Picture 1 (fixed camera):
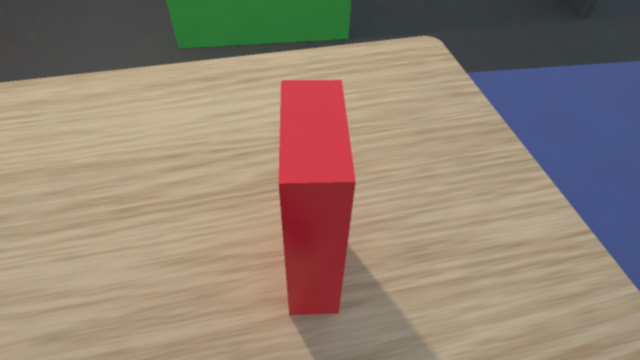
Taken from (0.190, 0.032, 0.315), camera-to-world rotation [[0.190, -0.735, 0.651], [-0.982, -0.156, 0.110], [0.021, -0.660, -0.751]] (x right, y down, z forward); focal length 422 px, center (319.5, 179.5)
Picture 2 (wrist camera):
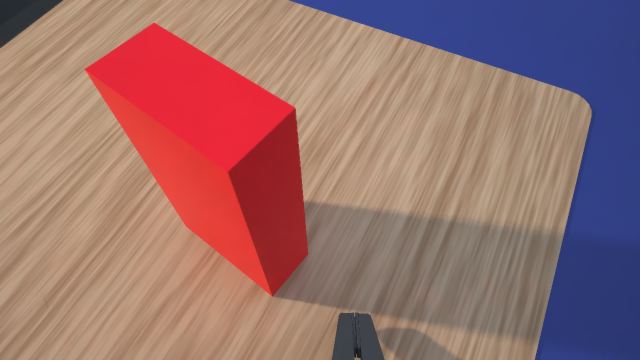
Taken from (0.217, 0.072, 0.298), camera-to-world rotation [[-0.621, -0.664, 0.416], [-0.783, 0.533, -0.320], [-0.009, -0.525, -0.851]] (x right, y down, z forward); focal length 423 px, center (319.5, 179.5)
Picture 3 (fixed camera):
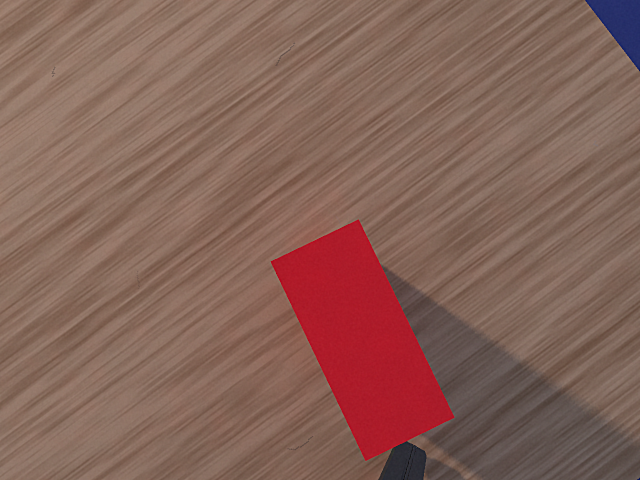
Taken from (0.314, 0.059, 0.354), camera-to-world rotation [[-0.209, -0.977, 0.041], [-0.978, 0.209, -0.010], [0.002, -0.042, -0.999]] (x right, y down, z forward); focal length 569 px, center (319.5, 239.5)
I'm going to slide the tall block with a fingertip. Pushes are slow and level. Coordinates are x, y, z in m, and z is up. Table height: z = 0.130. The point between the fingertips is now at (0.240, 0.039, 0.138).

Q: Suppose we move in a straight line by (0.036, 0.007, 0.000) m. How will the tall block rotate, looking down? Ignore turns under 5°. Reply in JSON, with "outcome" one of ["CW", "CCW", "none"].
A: {"outcome": "none"}

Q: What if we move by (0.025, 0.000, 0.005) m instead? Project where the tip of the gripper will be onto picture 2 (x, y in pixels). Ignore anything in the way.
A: (312, 262)

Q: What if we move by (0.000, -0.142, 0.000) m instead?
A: (579, 127)

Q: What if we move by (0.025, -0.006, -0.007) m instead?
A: (323, 263)
